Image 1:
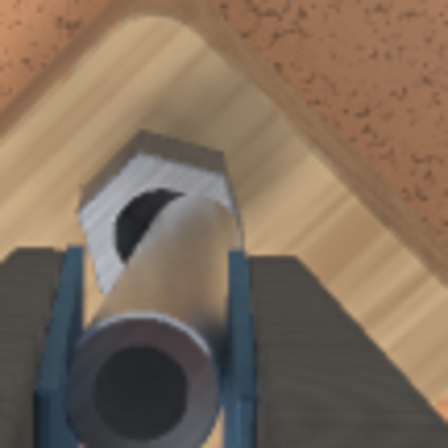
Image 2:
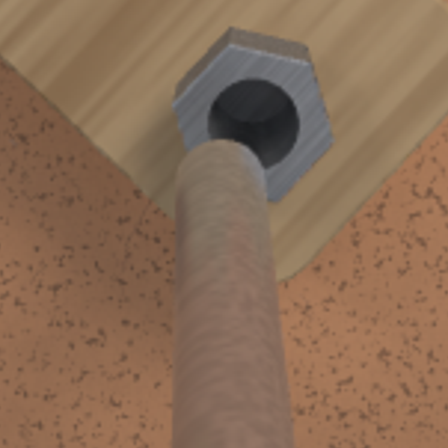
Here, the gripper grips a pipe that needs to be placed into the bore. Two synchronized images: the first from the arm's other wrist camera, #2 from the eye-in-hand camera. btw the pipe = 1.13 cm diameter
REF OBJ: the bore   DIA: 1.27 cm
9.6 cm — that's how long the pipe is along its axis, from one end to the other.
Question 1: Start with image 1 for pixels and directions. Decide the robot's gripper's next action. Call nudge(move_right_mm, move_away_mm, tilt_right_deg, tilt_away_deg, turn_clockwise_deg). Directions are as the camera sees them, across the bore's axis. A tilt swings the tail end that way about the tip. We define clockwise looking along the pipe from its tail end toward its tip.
nudge(-4.3, 3.6, 3, 12, 0)
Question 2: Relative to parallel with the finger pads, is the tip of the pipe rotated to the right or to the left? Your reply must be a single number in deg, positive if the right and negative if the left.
2
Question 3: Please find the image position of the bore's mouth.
(161, 235)
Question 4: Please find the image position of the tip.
(195, 240)
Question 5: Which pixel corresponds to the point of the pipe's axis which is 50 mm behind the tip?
(174, 298)
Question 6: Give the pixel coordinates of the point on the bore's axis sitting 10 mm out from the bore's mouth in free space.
(159, 260)
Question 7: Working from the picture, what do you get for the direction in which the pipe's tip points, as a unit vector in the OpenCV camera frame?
[0.06, -0.13, 0.99]
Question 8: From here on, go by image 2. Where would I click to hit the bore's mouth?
(253, 124)
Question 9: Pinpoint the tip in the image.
(220, 180)
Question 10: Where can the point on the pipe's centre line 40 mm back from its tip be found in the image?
(230, 398)
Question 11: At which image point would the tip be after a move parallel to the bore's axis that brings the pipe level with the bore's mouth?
(221, 150)
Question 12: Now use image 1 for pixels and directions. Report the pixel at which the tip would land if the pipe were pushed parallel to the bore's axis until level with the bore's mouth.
(195, 210)
